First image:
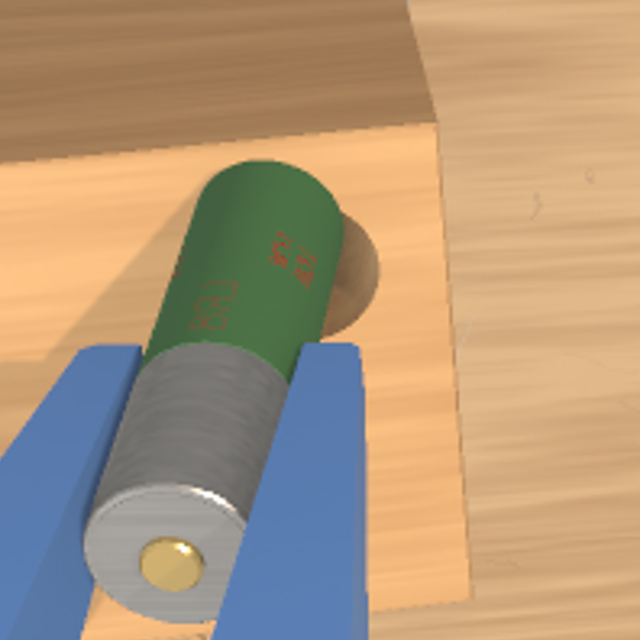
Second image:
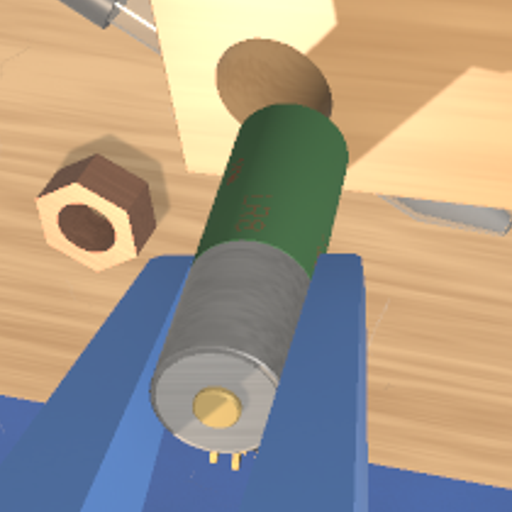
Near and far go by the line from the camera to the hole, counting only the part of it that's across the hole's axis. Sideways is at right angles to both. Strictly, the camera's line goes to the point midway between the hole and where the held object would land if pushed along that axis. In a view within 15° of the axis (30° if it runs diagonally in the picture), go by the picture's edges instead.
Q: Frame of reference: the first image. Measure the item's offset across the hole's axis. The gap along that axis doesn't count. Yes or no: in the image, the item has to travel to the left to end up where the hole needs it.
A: No
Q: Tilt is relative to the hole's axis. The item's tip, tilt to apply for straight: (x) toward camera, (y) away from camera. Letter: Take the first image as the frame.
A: y
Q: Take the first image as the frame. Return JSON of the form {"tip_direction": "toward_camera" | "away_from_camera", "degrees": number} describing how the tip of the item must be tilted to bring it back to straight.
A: {"tip_direction": "away_from_camera", "degrees": 5}
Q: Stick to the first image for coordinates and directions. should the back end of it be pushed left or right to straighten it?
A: right
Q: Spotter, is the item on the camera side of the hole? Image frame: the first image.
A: Yes
